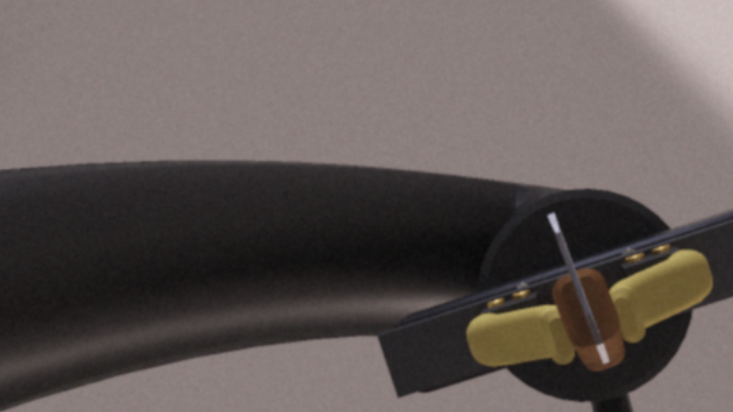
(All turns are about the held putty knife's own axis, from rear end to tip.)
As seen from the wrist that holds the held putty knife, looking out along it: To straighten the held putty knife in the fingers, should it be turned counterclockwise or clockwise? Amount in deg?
Counterclockwise, 3 degrees
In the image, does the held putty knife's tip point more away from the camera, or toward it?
Toward
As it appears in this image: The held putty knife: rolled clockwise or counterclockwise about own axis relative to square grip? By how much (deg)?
Counterclockwise, 3 degrees
